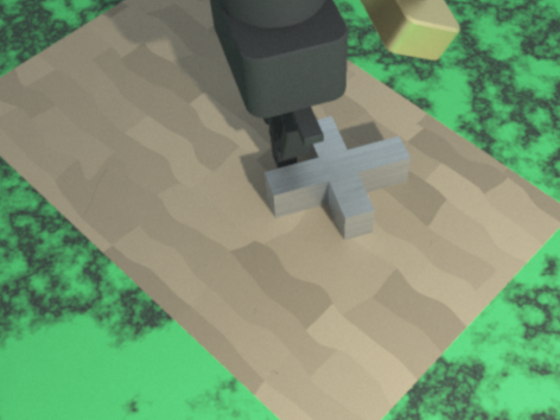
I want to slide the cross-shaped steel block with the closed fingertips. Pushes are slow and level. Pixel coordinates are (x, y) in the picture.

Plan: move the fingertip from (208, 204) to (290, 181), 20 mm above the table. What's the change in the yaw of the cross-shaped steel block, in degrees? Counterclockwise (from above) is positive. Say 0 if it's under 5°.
0
